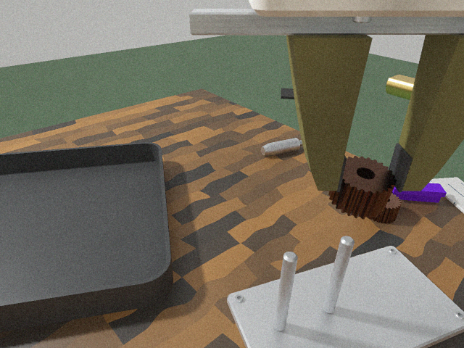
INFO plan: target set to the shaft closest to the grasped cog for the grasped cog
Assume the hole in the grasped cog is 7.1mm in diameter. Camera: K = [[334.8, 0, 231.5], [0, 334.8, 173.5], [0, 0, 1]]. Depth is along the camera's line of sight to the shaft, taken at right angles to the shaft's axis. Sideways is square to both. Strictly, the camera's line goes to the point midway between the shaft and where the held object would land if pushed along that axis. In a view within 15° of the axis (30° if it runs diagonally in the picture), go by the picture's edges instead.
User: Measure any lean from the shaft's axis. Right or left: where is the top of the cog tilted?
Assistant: right

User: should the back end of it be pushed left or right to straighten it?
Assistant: left

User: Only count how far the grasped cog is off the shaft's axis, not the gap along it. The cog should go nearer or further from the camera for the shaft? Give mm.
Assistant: Nearer, 2 mm.

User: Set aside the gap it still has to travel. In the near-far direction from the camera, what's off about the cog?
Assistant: It's too far from the camera.

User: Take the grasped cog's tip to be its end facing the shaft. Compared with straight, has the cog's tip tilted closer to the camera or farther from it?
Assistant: Farther from the camera.

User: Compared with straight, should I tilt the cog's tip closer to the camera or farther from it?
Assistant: Closer to the camera.
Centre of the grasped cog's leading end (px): (356, 199)
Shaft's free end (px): (348, 239)
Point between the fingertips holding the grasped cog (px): (364, 184)
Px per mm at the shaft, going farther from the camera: 1.5
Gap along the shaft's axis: 20 mm
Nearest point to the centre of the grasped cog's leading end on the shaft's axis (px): (358, 202)
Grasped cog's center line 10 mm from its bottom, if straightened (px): (361, 178)
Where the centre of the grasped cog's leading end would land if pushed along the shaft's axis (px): (346, 235)
